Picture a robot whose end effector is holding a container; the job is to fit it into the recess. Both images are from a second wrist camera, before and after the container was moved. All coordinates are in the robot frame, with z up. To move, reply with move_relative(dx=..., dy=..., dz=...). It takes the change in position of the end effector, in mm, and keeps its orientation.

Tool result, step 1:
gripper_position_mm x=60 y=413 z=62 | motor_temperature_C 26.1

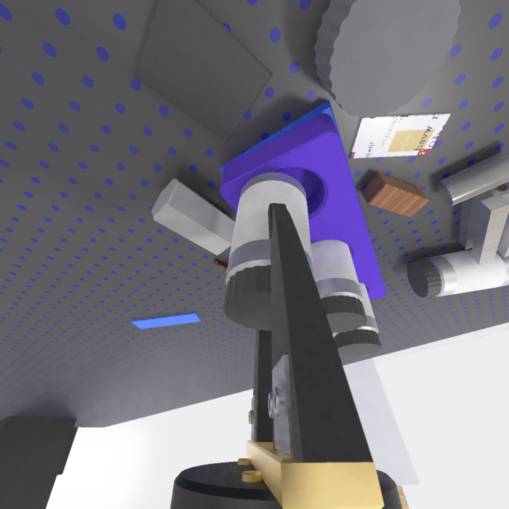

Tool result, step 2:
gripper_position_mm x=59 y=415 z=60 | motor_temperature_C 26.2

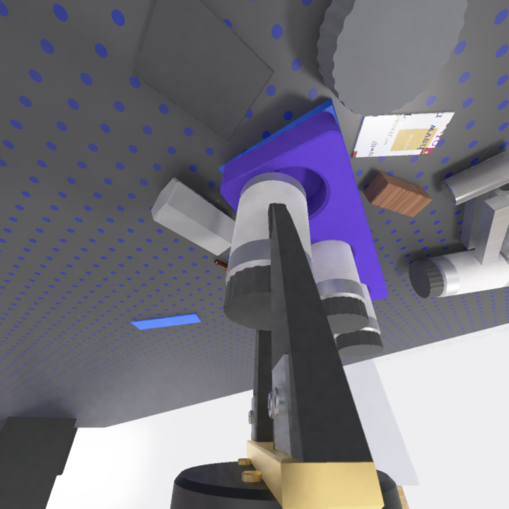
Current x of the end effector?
59 mm
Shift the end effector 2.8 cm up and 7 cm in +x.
move_relative(dx=70, dy=0, dz=28)
